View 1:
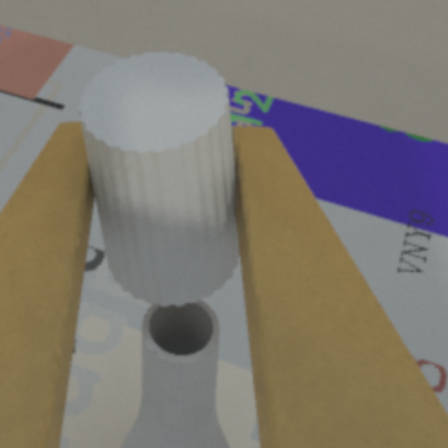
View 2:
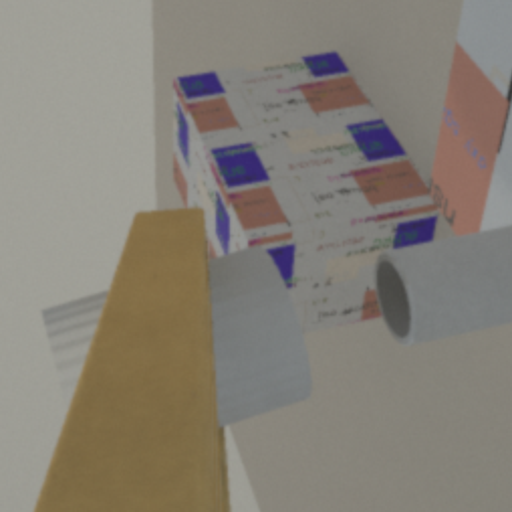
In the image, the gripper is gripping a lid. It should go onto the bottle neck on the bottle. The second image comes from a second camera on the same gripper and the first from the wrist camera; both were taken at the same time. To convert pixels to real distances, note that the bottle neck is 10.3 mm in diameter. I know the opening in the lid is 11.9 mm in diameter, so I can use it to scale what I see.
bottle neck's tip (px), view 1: [180, 326]
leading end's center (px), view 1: [173, 249]
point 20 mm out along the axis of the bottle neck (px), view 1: [184, 219]
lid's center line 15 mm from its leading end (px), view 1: [161, 161]
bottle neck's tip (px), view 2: [393, 298]
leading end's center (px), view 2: [281, 320]
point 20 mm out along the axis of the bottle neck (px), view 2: [217, 336]
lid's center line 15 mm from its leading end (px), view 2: [150, 361]
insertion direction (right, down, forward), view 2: [0.97, -0.16, 0.18]
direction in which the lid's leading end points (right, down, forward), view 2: [0.96, -0.26, 0.14]
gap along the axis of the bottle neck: 12.1 mm
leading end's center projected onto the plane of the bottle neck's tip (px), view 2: [384, 298]
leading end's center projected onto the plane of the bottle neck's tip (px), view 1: [172, 311]
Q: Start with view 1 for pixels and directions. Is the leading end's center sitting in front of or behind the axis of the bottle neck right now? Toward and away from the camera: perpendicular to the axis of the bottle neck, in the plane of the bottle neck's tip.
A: behind
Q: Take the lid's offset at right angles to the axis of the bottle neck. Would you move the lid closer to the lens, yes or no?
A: Yes
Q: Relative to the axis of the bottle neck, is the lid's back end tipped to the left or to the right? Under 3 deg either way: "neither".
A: left
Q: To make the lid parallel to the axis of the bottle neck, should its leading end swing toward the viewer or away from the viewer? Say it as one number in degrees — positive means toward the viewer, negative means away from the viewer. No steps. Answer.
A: 0
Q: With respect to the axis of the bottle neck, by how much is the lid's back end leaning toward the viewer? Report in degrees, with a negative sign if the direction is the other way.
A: 0
